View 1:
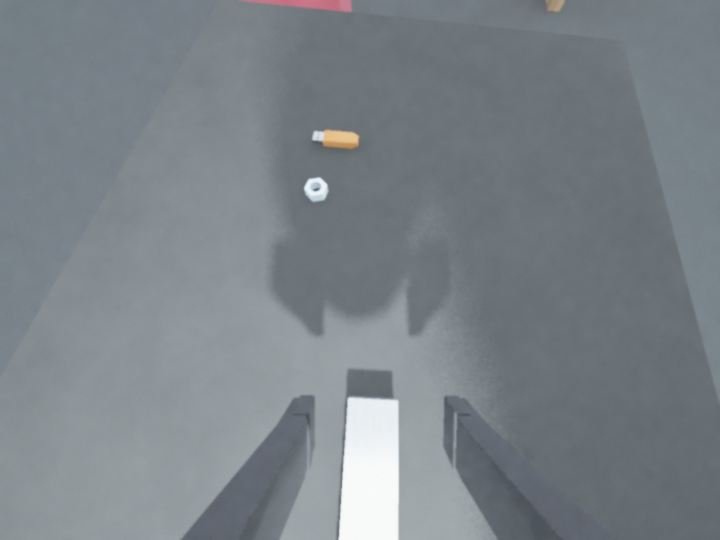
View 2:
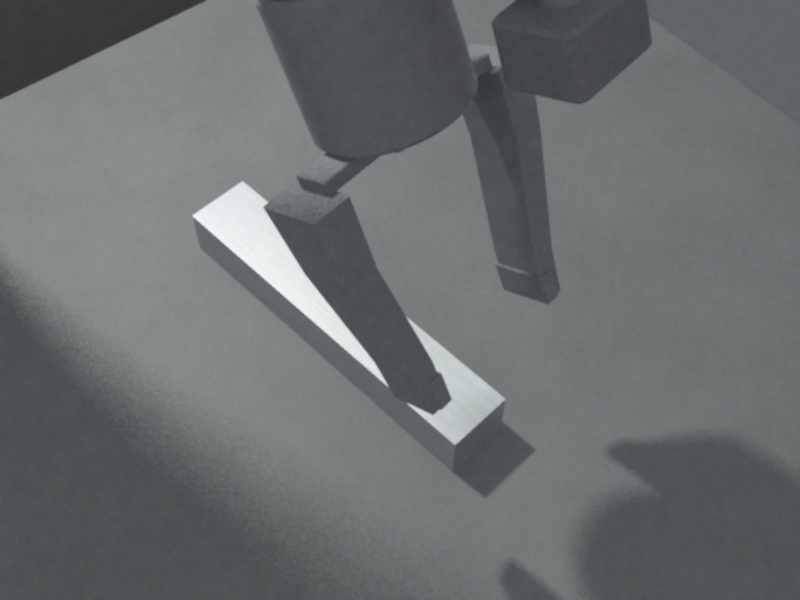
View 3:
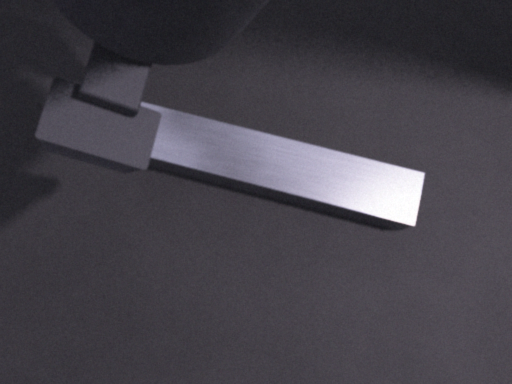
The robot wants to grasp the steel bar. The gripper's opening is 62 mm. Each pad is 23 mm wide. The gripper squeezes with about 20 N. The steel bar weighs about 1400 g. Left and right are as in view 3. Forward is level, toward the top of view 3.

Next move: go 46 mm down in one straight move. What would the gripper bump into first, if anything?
Nothing
